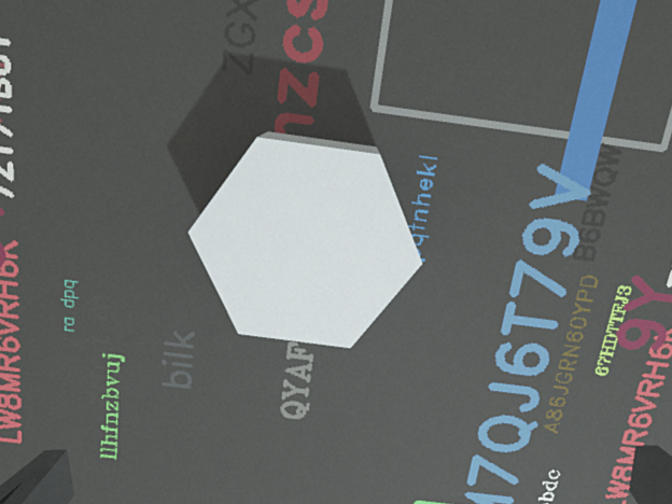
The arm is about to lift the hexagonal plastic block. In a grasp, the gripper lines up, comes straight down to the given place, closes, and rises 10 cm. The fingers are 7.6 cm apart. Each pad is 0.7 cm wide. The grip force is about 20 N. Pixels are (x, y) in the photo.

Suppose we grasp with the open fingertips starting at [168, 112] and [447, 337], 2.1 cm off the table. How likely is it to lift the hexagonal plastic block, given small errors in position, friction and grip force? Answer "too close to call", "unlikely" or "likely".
unlikely
